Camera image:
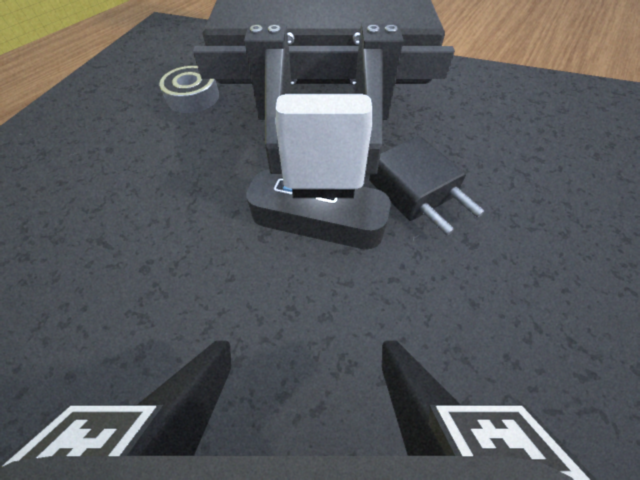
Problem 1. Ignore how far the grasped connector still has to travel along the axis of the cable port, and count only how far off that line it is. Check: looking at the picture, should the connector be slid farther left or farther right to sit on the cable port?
Farther left

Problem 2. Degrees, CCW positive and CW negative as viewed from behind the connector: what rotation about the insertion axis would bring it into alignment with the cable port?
-15°

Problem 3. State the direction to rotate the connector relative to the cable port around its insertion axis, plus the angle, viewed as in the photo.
clockwise, 15°

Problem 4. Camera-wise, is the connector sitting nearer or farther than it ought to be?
nearer

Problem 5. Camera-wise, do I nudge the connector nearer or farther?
farther
